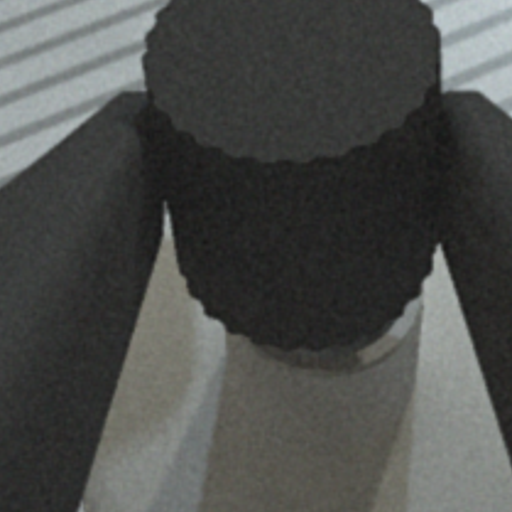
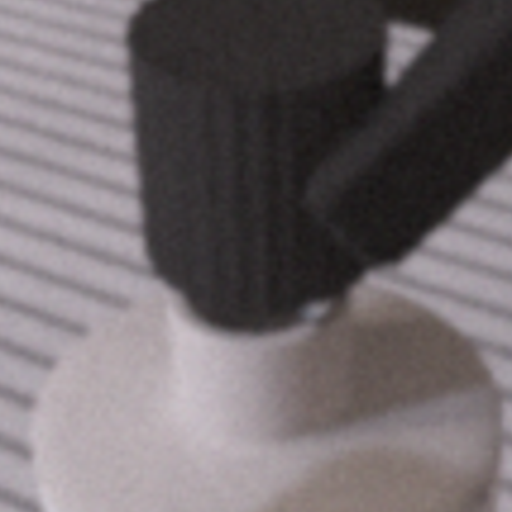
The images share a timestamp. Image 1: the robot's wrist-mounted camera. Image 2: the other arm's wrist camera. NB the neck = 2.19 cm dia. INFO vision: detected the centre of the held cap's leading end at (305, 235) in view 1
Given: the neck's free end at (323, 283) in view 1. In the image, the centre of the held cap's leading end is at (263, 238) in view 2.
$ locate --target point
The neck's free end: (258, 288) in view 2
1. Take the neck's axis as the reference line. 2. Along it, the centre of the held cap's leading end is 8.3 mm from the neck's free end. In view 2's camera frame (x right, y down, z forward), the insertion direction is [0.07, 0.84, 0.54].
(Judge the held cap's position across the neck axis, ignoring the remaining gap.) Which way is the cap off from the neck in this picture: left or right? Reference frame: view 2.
right

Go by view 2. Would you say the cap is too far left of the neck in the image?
No

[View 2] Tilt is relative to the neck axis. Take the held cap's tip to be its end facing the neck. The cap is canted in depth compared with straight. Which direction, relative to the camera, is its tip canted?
Away from the camera

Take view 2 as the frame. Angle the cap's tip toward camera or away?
toward

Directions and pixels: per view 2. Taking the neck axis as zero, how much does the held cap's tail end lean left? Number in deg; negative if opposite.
-1

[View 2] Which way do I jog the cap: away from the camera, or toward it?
away

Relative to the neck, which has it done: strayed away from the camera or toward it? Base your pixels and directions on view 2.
toward

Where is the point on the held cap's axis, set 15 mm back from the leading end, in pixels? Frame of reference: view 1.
(298, 139)

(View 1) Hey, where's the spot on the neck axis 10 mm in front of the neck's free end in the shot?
(323, 225)

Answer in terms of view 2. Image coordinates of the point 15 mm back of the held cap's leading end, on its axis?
(260, 128)

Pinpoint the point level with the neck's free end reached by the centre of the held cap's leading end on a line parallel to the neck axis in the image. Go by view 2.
(266, 295)

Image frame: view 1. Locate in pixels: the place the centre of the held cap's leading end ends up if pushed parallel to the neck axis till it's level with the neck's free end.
(306, 282)
